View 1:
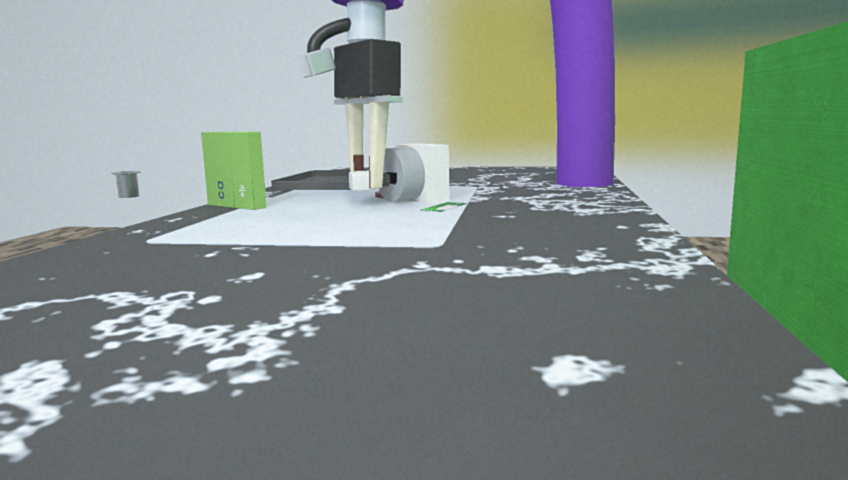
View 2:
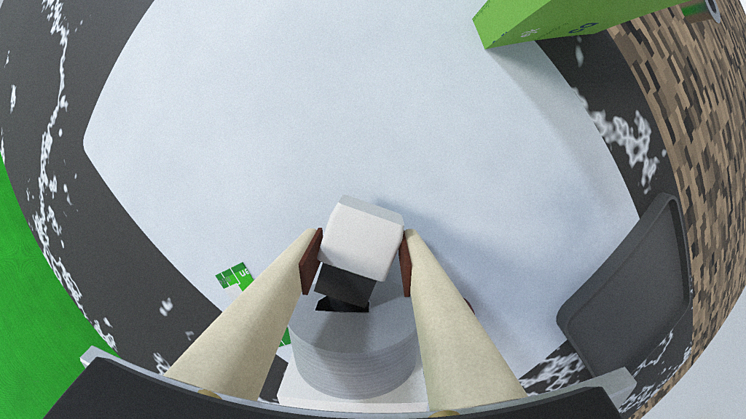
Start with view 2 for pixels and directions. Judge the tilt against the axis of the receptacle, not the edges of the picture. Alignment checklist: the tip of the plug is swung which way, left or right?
left
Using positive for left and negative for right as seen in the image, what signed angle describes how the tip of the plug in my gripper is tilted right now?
20°
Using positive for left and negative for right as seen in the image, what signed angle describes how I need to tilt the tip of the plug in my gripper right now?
-20°
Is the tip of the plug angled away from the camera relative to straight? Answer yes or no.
yes
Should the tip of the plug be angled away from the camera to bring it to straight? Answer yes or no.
no
